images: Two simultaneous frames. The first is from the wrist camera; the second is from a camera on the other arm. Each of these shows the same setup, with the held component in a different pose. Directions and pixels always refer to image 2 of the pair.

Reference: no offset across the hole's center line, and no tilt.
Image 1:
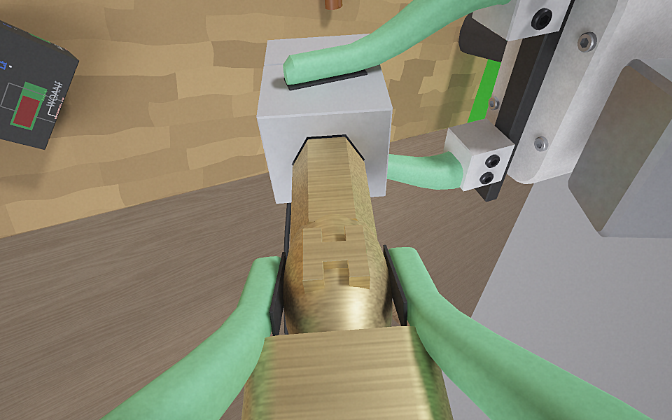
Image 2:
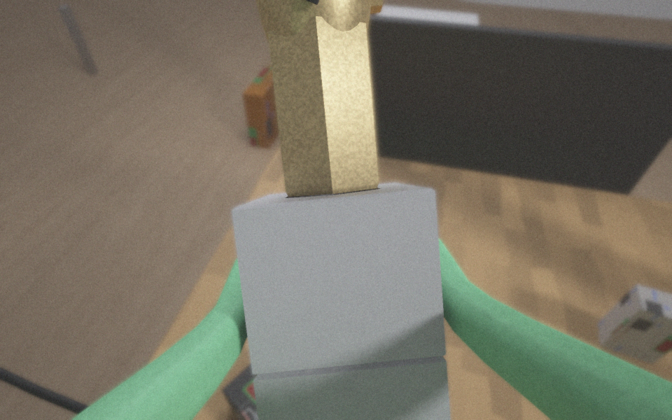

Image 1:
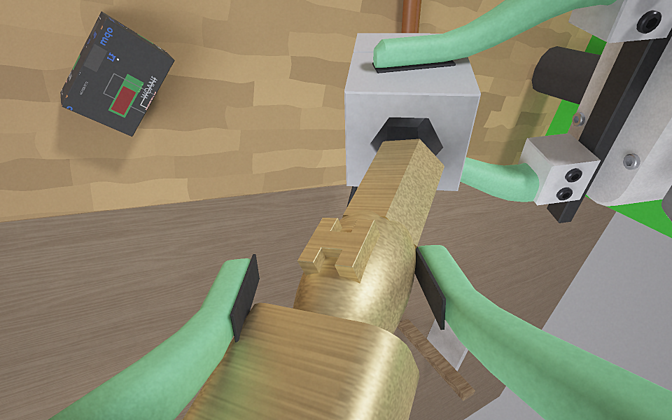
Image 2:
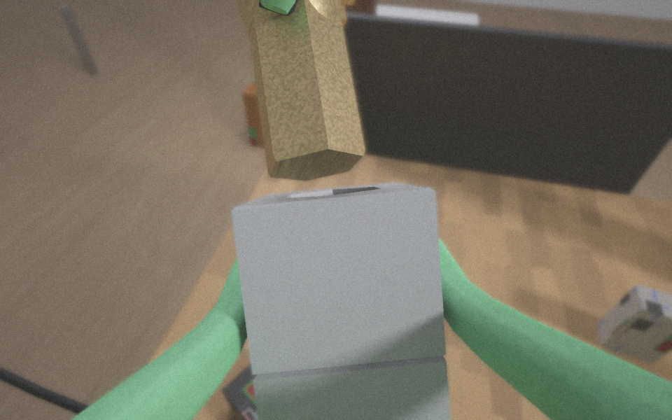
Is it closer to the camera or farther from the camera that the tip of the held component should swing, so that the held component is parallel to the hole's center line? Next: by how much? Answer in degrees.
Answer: 16.2° farther
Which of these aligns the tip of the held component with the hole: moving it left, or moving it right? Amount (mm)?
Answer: 2.6 mm right
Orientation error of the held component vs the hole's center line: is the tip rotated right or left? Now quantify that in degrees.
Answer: 3.4° right
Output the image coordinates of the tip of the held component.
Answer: x=315, y=167
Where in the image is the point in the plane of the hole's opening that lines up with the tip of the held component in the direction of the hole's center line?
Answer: x=318, y=193

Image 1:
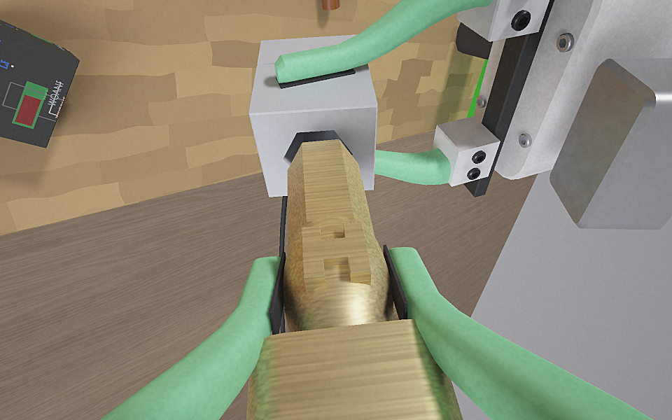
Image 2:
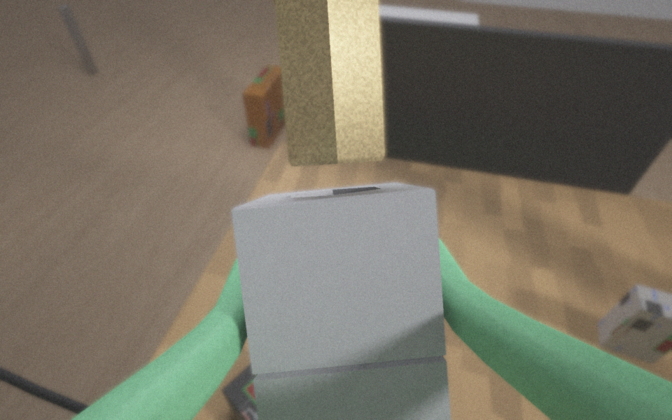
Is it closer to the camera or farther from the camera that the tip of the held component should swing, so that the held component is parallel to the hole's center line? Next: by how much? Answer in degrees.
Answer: 2.3° closer
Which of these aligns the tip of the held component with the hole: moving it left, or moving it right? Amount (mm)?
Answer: 1.2 mm left
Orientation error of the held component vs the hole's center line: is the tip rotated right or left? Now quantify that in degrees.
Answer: 1.7° left
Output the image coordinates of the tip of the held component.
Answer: x=336, y=163
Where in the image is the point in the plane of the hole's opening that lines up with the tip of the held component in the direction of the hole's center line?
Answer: x=339, y=191

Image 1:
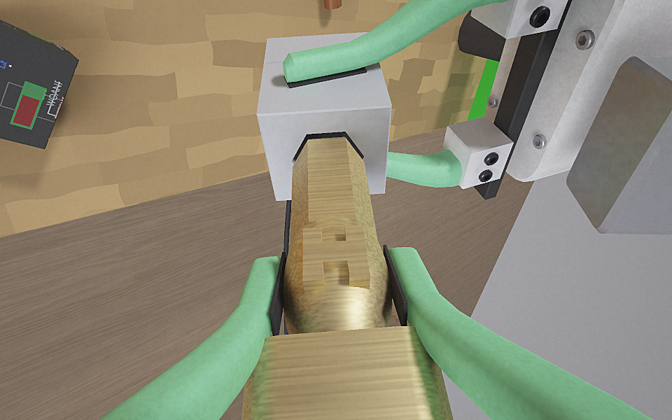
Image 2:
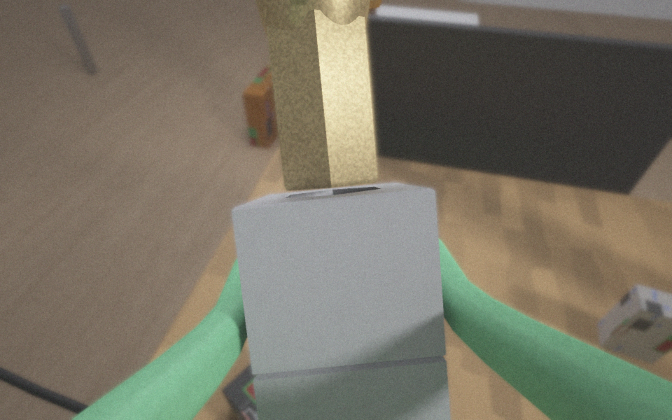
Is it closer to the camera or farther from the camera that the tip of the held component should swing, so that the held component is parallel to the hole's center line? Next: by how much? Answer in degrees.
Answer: 0.1° farther
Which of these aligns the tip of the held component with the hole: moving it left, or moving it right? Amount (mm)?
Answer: 0.1 mm right
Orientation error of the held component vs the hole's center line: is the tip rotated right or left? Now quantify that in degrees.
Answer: 0.0°
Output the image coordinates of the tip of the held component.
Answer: x=331, y=186
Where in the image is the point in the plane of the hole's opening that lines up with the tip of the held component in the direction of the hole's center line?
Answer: x=332, y=192

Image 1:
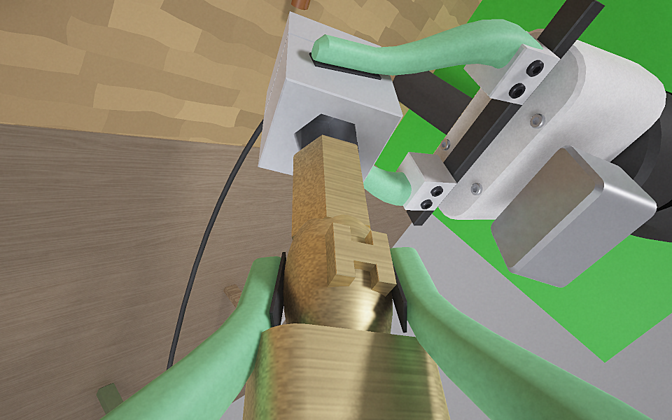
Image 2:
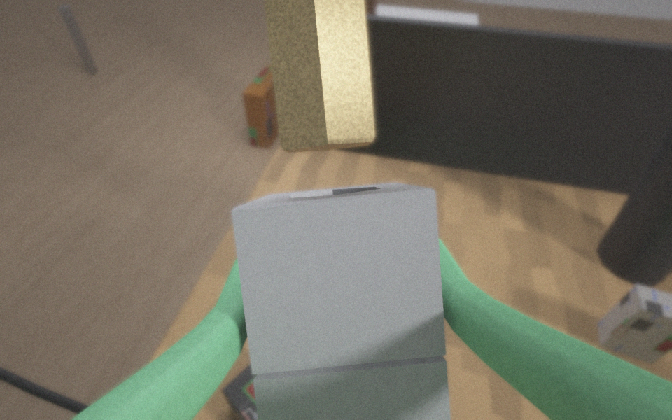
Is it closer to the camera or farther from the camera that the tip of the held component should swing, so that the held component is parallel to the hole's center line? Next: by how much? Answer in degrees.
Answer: 0.0°
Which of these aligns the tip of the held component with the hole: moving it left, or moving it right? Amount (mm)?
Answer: 0.0 mm
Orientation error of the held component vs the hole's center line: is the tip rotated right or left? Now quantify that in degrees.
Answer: 0.1° left
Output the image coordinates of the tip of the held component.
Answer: x=328, y=147
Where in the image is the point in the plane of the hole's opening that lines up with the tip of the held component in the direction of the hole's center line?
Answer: x=332, y=191
